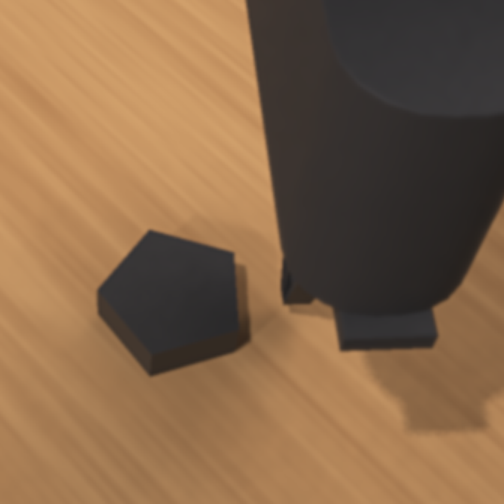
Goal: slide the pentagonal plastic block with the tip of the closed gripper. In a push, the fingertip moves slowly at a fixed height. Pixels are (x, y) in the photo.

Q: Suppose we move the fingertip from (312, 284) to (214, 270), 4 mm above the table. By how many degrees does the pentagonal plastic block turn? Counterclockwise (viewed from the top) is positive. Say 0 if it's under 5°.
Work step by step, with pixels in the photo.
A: In the photo, it goes mostly left.
The center of mass is at (173, 302).
The push's line passes above the center of mass.
Pushing left, above the center of mass, turns it counterclockwise.
Answer: 13
